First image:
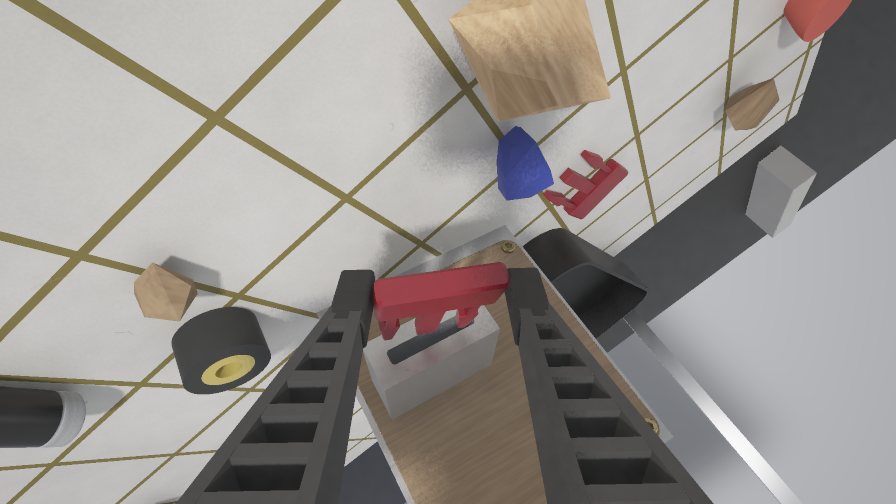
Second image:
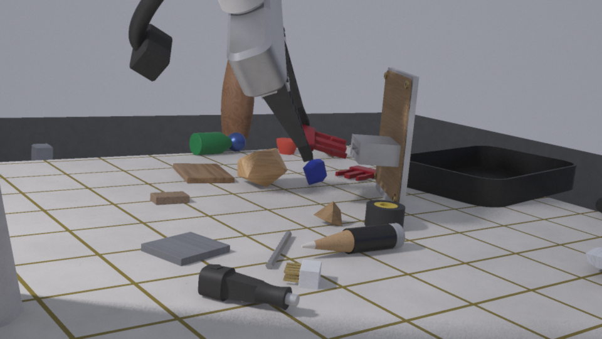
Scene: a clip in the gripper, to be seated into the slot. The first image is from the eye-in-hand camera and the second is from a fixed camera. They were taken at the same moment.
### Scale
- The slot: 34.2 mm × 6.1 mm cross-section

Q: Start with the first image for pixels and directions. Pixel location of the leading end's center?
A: [424, 327]

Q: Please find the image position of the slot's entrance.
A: [431, 336]

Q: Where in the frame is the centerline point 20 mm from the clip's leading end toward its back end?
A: [431, 310]

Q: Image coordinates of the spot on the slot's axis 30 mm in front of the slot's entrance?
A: [430, 296]

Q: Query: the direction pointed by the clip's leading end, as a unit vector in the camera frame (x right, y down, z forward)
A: [-0.16, 0.40, 0.91]

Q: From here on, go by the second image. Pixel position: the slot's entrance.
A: [355, 148]

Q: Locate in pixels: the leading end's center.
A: [345, 149]

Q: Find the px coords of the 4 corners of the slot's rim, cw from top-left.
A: [352, 142], [358, 148], [358, 155], [351, 148]

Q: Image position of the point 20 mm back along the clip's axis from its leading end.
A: [324, 143]

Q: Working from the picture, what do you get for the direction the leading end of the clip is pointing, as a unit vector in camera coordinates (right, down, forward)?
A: [0.95, 0.28, 0.12]

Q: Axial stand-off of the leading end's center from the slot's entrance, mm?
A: 8.8 mm

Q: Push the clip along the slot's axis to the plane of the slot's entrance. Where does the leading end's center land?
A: [355, 150]

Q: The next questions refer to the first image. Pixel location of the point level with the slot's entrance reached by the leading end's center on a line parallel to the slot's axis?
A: [425, 337]

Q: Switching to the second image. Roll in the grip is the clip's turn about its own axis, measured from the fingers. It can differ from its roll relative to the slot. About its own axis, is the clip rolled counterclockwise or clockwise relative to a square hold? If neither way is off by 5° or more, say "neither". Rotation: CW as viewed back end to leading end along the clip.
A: Counterclockwise

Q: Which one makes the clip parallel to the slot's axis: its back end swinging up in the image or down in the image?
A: Down

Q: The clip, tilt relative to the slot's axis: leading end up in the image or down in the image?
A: Down

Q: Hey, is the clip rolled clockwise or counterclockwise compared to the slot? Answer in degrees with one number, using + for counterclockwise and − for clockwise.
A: -17

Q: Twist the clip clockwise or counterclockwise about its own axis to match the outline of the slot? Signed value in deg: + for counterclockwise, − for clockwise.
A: 17

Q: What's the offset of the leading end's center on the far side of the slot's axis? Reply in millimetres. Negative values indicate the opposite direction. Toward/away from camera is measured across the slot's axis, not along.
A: -2.1
